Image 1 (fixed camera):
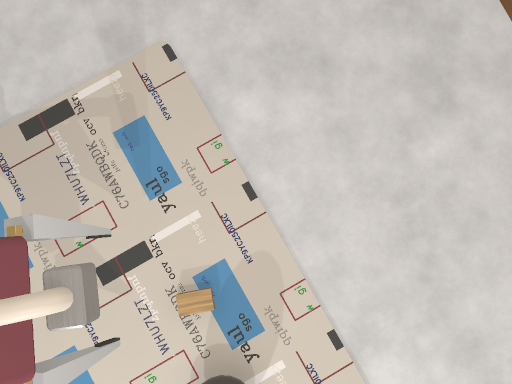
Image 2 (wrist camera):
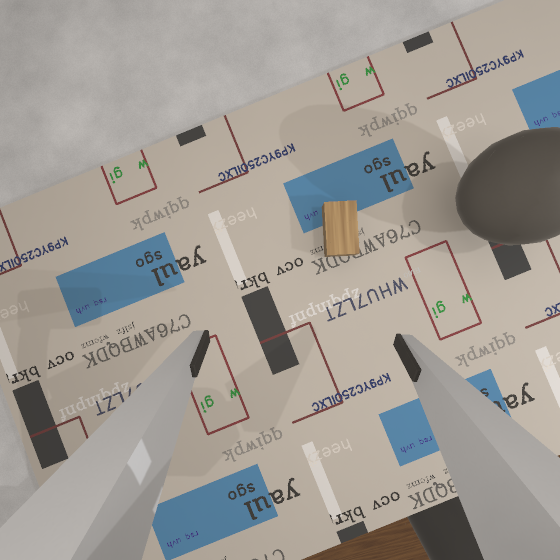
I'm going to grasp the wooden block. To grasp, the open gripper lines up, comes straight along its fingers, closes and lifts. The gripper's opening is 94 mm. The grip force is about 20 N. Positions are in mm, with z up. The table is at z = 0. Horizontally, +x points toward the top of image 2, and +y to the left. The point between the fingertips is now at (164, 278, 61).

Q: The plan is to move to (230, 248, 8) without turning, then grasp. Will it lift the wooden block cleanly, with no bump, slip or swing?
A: Yes

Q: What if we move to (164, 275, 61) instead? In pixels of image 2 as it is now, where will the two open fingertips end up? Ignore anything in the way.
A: (216, 335) and (400, 338)

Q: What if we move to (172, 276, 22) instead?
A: (229, 311) and (372, 314)

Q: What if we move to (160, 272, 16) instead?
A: (237, 327) and (375, 330)

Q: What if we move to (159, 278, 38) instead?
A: (220, 336) and (378, 338)
